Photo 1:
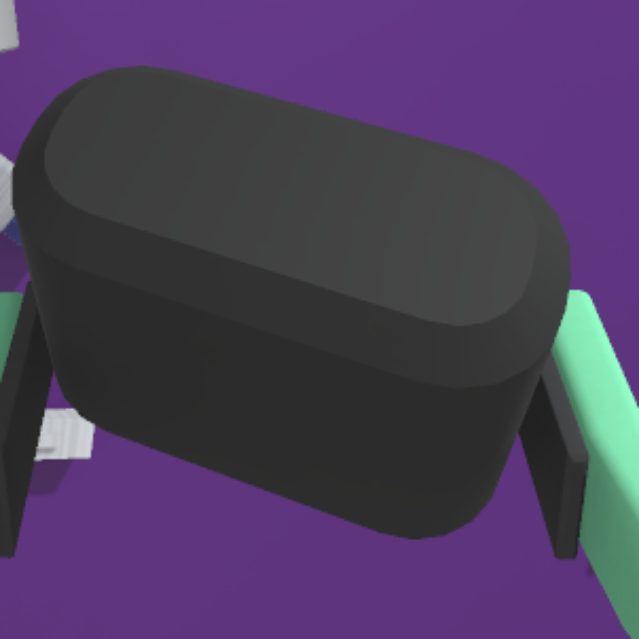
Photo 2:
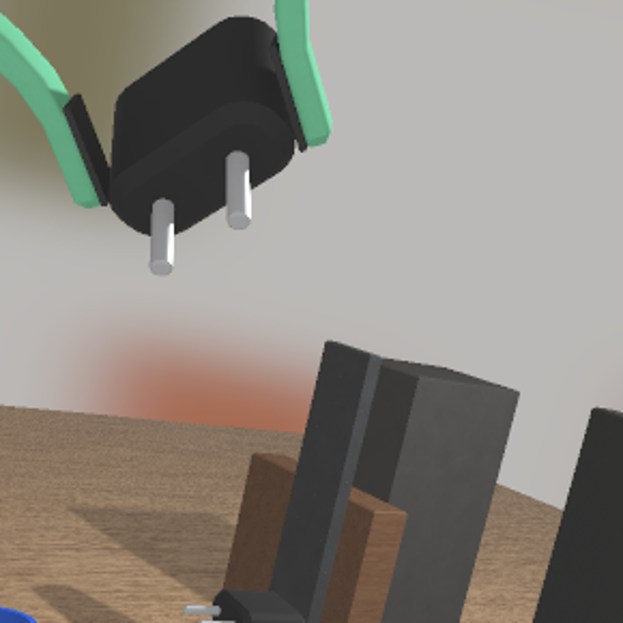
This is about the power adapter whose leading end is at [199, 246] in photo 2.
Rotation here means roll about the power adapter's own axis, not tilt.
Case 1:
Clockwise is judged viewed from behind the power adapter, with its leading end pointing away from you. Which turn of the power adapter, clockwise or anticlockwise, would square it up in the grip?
Anticlockwise
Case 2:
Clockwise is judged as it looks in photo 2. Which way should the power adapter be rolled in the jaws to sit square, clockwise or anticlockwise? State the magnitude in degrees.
Clockwise, 19.6°
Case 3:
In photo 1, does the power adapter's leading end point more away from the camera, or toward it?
Away
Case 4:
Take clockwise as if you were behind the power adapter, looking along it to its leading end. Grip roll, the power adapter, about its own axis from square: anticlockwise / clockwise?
Clockwise
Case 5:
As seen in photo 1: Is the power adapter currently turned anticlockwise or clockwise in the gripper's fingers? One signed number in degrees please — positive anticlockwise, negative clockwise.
-19.6
